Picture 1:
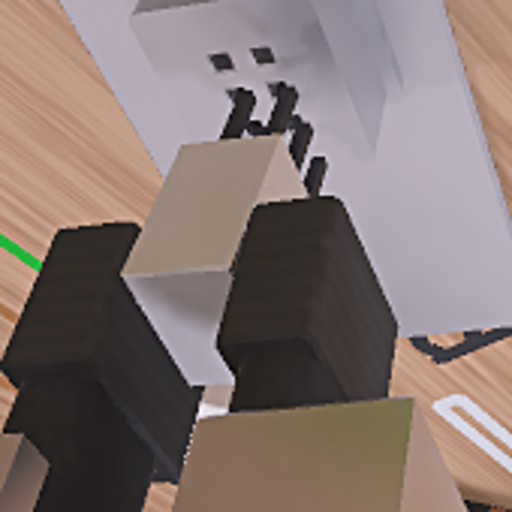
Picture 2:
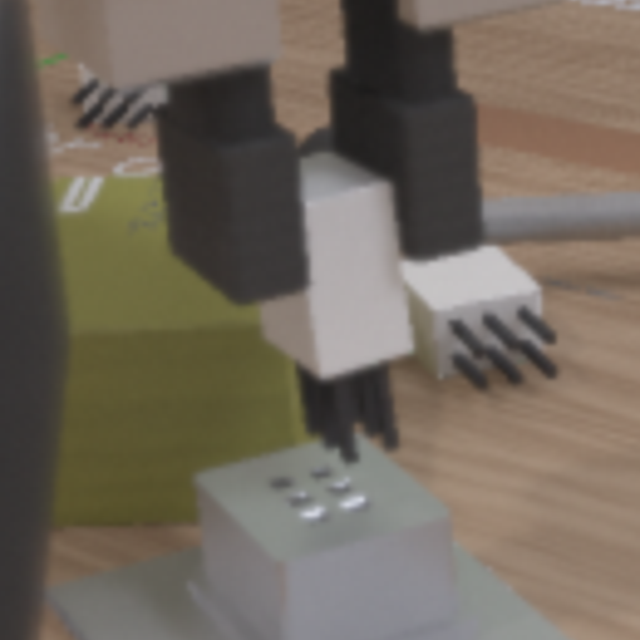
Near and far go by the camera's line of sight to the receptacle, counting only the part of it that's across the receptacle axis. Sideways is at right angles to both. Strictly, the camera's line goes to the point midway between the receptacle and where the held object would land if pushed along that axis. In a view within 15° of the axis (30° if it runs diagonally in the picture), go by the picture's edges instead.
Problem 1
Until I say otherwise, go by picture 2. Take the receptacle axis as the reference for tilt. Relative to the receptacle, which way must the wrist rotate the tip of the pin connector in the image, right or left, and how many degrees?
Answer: Left, 3 degrees

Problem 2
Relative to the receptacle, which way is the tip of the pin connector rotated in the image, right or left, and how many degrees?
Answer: Right, 3 degrees

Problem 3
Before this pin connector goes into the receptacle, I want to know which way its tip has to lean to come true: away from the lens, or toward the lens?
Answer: Away from the lens

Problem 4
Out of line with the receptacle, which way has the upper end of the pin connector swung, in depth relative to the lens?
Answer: Away from the lens

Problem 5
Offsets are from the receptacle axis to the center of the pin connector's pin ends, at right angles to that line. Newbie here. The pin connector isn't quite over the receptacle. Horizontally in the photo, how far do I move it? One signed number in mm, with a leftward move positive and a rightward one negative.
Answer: +4.2 mm

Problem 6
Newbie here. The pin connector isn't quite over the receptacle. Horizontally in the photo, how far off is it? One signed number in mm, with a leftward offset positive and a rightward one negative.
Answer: -4.2 mm
